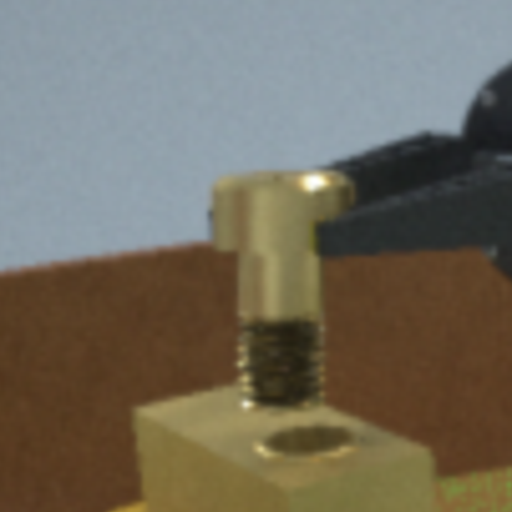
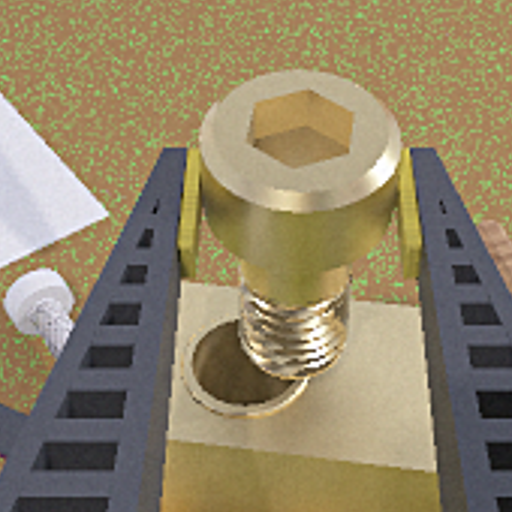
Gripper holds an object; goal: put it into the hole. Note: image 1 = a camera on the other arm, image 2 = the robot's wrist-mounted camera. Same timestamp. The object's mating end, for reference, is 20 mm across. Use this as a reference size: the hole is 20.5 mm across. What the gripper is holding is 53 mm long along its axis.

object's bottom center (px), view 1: x=283, y=403
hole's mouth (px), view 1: x=309, y=439
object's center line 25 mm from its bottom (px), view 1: x=281, y=297
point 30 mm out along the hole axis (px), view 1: x=301, y=311
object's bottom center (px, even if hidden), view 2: x=293, y=336
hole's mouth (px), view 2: x=246, y=360
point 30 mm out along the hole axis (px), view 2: x=242, y=248
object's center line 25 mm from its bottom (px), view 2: x=296, y=247
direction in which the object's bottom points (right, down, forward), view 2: [-0.02, 0.73, 0.68]
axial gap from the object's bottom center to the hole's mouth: 6.9 mm
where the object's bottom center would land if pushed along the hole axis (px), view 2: x=293, y=360
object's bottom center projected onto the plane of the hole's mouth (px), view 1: x=285, y=431

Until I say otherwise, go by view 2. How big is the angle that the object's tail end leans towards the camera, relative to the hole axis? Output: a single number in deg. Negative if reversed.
4

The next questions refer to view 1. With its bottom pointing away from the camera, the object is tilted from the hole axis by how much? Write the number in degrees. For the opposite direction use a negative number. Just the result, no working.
-3

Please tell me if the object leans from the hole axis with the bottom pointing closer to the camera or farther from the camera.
closer

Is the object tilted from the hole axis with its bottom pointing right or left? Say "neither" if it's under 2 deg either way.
left
